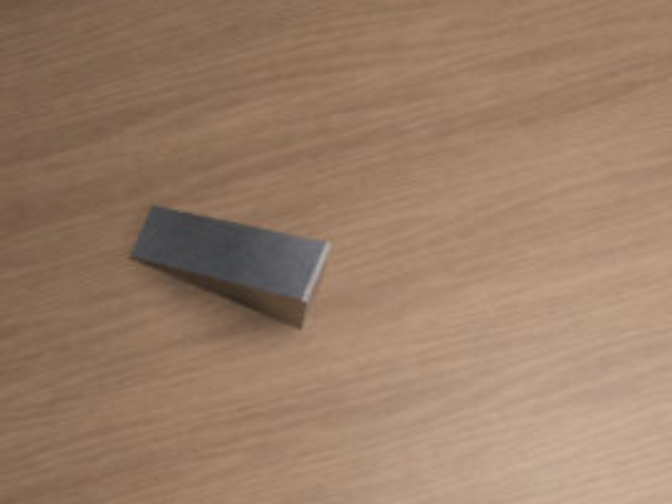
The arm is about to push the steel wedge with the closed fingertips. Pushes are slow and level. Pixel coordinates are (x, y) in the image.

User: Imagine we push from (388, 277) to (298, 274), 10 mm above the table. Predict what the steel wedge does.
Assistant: It slides along with almost no turn.
